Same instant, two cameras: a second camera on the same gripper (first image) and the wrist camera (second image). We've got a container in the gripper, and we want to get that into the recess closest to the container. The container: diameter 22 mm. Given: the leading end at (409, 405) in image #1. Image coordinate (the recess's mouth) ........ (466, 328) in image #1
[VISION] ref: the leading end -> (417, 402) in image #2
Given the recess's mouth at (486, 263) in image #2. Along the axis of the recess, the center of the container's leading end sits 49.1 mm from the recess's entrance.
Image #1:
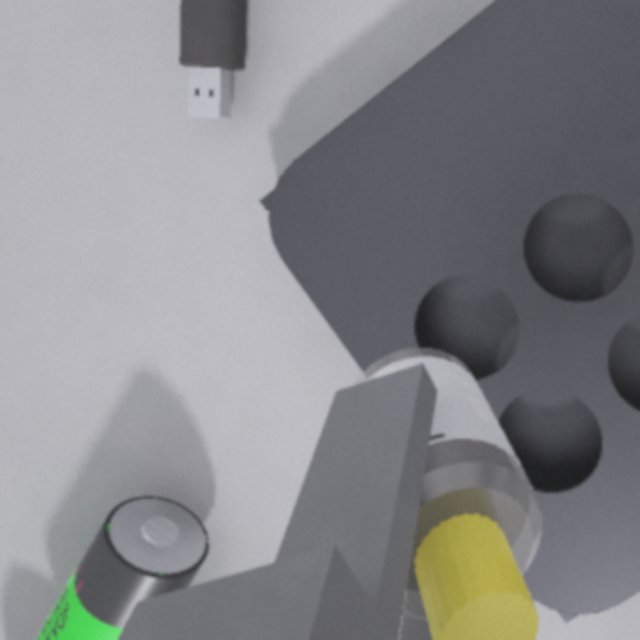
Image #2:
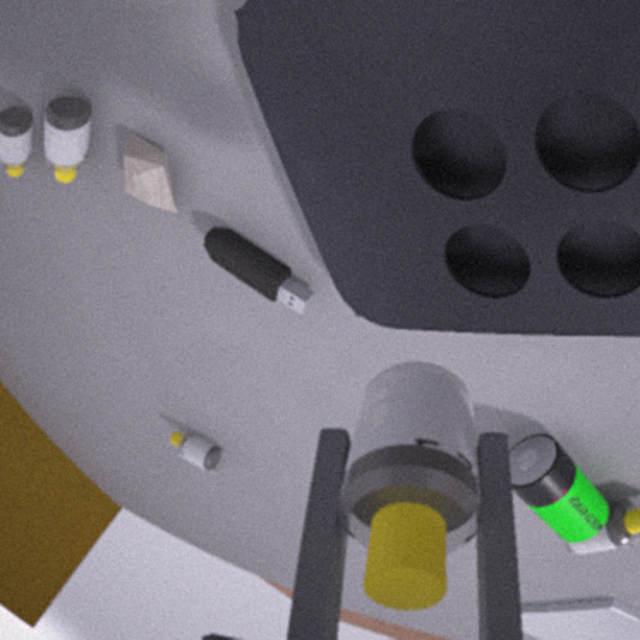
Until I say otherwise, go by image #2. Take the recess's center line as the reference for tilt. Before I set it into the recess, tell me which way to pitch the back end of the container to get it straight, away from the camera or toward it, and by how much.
Away from the camera by 25°

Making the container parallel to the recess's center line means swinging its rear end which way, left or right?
Left

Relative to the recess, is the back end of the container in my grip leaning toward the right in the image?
Yes

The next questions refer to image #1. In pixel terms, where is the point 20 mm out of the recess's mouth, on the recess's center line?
(446, 353)

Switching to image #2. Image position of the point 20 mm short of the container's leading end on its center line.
(412, 467)

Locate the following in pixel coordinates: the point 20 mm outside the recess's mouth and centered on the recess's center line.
(463, 311)

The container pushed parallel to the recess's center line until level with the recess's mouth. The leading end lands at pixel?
(486, 262)

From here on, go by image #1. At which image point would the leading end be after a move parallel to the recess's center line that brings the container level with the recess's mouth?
(467, 327)

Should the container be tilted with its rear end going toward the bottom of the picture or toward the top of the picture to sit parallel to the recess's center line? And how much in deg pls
Up, 11°
